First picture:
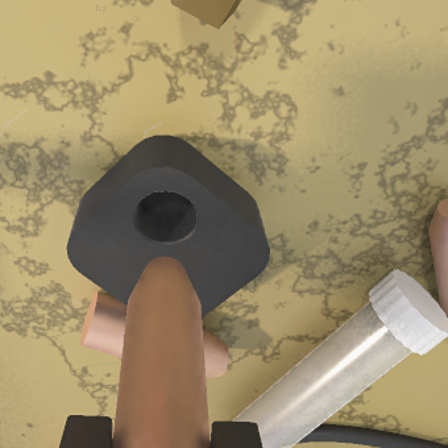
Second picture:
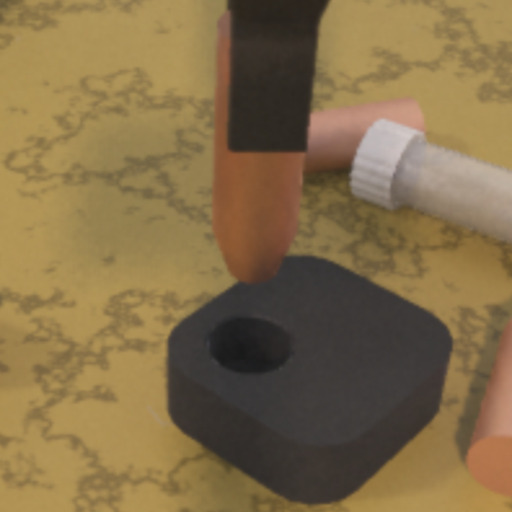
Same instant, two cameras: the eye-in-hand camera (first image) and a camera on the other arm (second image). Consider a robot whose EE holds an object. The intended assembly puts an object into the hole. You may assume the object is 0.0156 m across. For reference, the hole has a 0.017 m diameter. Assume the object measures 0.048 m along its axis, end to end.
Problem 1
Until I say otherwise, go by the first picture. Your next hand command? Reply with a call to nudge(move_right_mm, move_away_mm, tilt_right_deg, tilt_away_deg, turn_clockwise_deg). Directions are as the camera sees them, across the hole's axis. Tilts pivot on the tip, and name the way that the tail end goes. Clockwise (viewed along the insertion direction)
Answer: nudge(-0.1, 0.5, 0, 0, 0)
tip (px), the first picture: (164, 272)
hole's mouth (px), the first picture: (165, 218)
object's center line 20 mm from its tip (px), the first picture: (163, 357)
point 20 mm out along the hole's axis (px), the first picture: (164, 279)
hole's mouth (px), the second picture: (250, 343)
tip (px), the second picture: (252, 267)
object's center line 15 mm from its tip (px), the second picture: (256, 200)
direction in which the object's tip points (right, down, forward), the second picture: [-0.02, 0.74, 0.67]
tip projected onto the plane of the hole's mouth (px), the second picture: (247, 342)
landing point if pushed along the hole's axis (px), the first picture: (165, 217)
